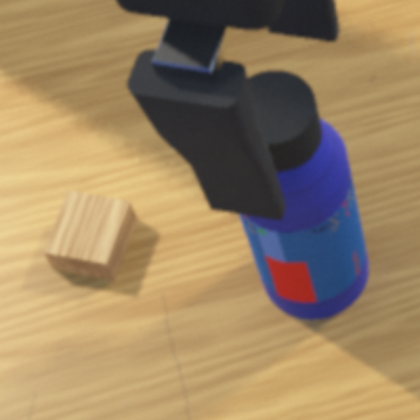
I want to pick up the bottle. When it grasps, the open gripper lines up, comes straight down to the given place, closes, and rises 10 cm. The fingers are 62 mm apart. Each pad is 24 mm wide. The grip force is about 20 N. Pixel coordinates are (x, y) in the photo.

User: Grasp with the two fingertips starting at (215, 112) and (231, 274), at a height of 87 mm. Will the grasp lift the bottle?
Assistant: No.
